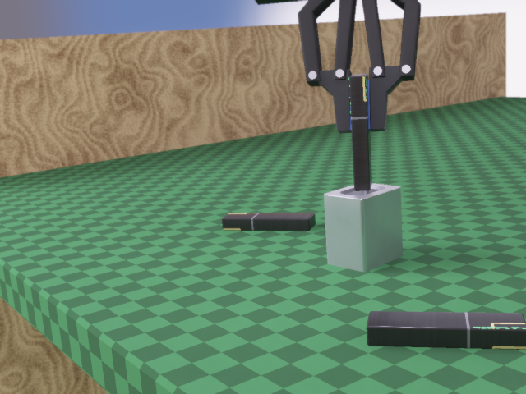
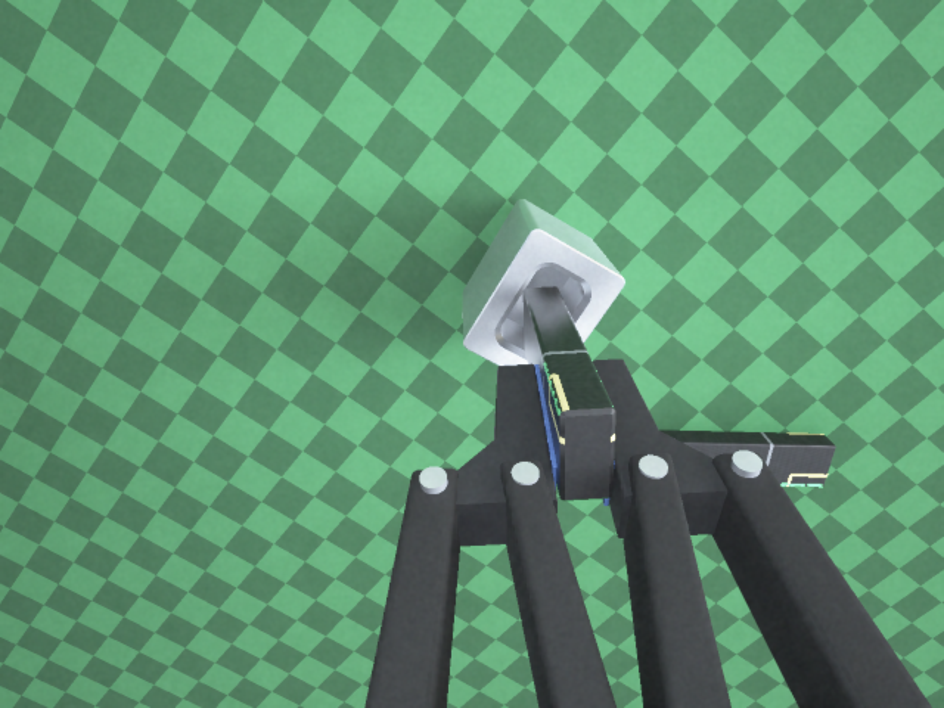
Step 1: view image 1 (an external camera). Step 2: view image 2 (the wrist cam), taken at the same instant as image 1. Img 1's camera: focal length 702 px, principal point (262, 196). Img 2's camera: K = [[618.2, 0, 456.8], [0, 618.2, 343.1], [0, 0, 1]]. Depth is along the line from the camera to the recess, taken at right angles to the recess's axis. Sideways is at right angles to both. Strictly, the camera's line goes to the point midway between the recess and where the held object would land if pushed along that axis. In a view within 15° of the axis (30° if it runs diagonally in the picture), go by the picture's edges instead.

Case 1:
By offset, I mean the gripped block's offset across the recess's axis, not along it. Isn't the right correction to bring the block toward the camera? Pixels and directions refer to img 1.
Yes
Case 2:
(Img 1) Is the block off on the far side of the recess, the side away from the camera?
Yes
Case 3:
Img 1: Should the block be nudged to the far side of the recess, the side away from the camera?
No
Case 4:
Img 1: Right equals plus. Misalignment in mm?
0.7 mm
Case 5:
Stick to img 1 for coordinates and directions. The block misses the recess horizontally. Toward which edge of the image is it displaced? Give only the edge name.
right
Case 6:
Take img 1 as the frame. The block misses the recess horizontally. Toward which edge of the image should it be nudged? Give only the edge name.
left
